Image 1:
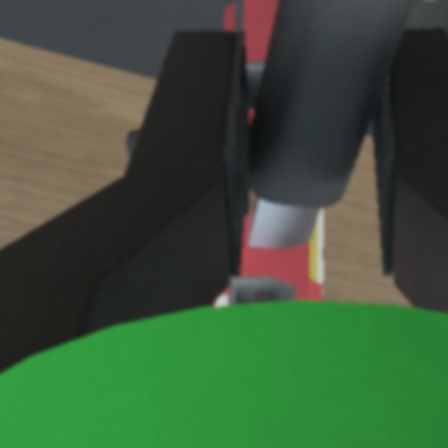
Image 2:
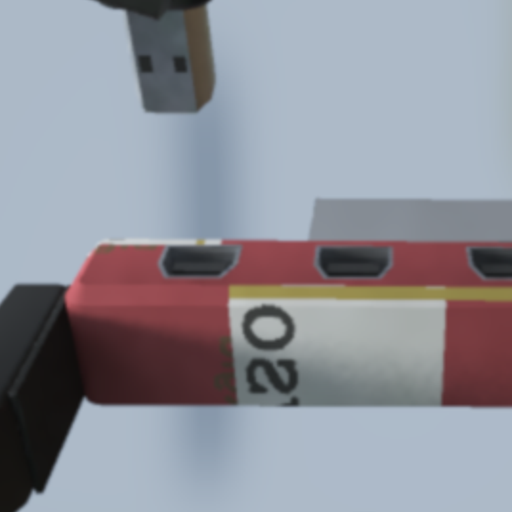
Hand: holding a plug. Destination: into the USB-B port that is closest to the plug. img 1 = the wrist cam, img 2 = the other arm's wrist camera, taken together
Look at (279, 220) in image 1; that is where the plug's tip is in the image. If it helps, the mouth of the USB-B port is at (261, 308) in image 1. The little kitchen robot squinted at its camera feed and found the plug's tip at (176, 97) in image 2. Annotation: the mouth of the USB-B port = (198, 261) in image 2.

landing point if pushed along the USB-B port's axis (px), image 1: (284, 307)
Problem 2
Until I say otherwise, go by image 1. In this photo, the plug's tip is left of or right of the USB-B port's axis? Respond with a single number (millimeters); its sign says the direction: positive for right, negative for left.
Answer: 3
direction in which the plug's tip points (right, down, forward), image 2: [-0.02, 0.72, 0.70]
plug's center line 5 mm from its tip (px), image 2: (169, 54)
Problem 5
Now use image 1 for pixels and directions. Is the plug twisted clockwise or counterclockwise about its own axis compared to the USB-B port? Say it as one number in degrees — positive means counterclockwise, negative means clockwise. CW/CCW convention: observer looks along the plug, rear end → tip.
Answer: 1
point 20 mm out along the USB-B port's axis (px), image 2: (180, 101)
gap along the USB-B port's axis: 21 mm
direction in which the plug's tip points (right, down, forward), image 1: [-0.18, 0.60, 0.78]
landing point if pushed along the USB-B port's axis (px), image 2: (195, 272)
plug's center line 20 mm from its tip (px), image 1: (308, 119)
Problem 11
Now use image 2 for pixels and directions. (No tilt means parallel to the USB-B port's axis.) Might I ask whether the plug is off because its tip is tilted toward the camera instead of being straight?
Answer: No
